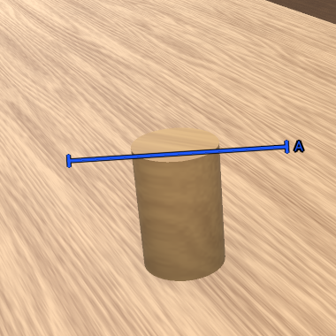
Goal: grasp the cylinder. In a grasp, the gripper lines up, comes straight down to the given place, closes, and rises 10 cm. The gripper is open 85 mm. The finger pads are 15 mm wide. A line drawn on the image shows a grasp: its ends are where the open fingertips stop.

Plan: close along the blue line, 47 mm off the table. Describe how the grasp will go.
It's held firmly, and lifts cleanly.
